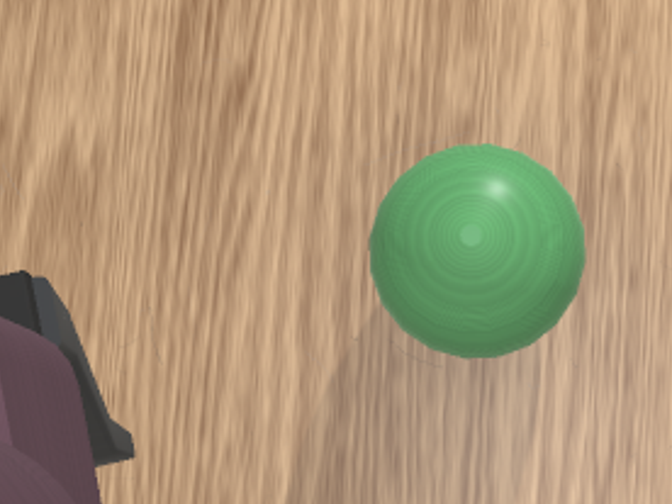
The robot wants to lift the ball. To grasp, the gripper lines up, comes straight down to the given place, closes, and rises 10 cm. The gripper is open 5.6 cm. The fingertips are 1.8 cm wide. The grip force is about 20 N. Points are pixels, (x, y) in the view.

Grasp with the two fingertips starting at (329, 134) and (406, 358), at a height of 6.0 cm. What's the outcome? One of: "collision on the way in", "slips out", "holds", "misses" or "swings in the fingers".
misses
